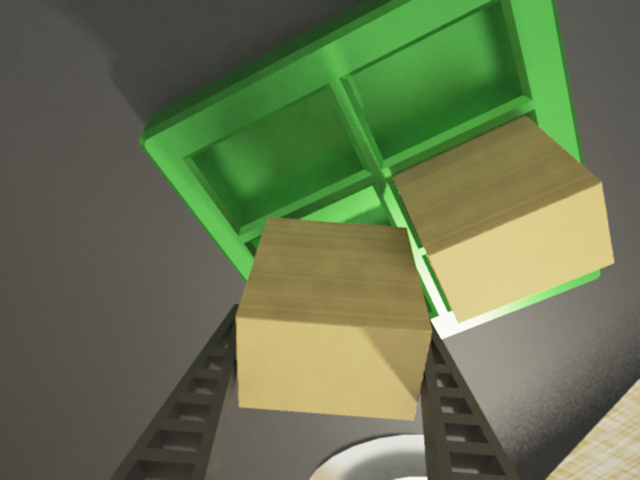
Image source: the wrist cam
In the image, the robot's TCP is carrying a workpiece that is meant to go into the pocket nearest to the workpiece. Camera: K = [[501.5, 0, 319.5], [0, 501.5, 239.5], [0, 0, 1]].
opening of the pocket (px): (328, 248)
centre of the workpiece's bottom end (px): (334, 259)
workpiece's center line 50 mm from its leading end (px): (330, 352)
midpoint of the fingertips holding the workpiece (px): (331, 315)
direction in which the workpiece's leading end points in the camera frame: [0.05, -0.47, 0.88]
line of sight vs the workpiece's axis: 30.1°
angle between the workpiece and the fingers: 13.1°
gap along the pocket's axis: 9 mm
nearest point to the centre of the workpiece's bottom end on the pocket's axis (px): (331, 262)
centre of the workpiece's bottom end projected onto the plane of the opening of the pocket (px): (331, 245)
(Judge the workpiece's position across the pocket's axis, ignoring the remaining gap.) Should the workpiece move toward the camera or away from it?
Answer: away
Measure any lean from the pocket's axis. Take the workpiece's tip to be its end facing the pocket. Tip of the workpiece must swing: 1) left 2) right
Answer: 1
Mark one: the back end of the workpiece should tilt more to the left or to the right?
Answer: right
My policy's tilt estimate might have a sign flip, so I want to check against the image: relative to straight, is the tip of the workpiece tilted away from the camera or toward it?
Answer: The tip is tilted away from the camera.
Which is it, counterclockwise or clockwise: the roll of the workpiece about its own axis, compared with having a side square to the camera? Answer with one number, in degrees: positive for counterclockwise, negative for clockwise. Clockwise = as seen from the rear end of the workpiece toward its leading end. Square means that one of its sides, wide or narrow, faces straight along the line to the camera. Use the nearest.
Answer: -2.0
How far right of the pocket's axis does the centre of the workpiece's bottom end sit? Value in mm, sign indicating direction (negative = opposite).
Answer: 1
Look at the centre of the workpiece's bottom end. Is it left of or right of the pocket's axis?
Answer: right
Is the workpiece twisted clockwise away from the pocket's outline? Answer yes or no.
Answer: Yes
